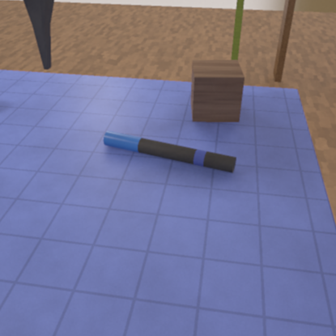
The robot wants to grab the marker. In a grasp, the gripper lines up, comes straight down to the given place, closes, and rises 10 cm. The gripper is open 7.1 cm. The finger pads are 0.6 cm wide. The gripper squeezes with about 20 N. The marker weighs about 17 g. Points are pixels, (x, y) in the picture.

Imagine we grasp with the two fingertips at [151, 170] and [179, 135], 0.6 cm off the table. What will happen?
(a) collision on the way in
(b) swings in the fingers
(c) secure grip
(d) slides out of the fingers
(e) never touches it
c
